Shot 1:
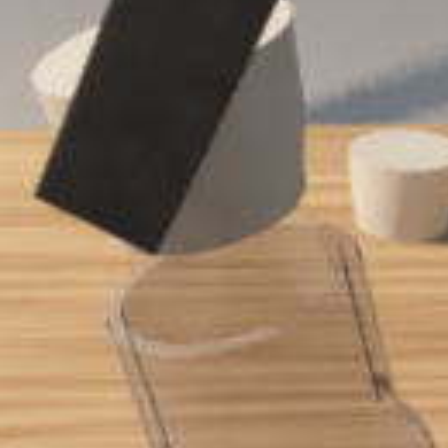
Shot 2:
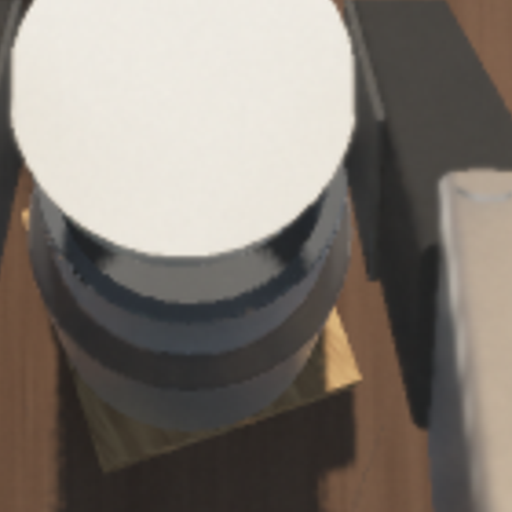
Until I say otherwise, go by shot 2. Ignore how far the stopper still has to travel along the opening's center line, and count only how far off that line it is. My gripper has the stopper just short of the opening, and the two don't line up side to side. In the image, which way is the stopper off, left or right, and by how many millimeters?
Left, 1.2 mm

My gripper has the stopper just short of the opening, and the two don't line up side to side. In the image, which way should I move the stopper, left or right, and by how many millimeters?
Right, 1.2 mm
